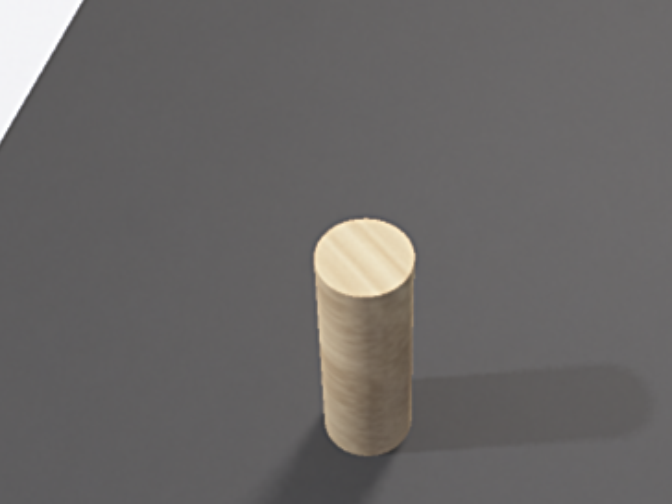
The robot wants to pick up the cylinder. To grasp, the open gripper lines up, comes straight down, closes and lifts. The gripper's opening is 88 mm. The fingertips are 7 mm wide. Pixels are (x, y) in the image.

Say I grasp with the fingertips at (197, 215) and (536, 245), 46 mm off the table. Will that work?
No.
